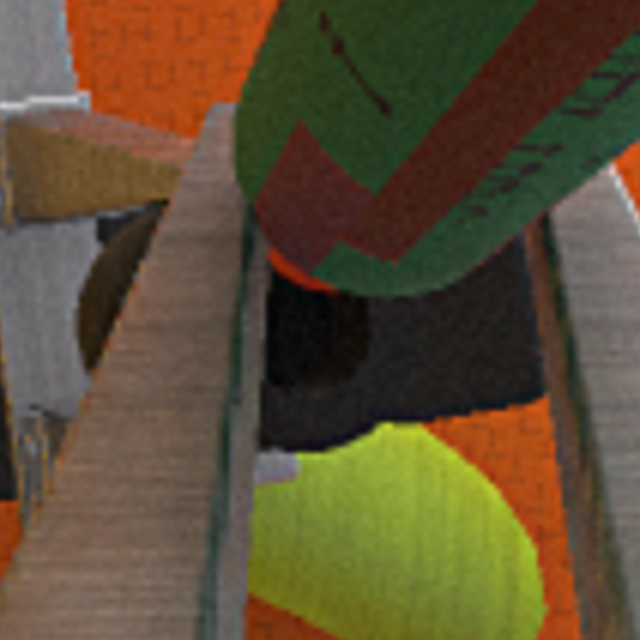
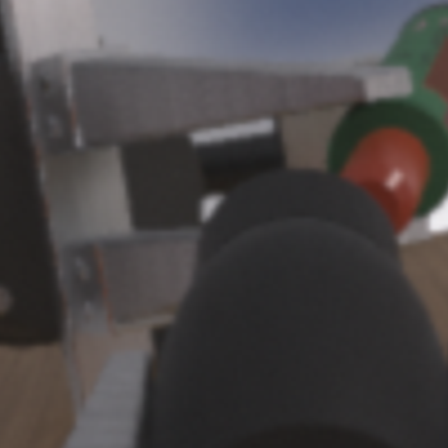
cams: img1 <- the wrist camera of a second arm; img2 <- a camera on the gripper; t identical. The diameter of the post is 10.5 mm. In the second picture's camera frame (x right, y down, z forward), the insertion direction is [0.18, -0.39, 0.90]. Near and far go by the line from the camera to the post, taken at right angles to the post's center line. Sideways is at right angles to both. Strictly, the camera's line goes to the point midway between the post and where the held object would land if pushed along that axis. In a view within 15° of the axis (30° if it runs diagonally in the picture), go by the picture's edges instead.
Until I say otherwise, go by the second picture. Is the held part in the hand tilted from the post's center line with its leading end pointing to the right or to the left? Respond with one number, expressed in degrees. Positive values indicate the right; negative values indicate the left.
-12

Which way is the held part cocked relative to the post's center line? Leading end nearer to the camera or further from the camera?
nearer

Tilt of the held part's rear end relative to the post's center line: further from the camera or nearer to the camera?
further

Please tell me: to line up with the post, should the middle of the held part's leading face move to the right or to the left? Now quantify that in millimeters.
right, 4.4 mm

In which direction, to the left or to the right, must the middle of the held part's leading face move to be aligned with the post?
right
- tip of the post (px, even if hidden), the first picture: [326, 222]
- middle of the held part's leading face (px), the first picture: [308, 329]
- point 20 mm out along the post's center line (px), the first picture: [291, 269]
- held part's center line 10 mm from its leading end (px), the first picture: [277, 327]
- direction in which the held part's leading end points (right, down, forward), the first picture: [0.33, -0.06, -0.94]
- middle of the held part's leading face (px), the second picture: [297, 262]
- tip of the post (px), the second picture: [370, 207]
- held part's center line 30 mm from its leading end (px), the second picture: [303, 403]
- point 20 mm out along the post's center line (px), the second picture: [348, 254]
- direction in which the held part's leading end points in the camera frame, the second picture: [-0.01, -0.51, 0.86]
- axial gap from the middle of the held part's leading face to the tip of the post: 31.2 mm
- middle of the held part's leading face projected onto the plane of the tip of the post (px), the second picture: [339, 189]
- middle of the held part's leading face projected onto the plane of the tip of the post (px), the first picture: [368, 268]

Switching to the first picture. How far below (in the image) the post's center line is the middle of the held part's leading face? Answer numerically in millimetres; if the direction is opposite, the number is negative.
3.2

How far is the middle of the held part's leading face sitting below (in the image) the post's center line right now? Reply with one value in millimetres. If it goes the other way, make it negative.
3.2
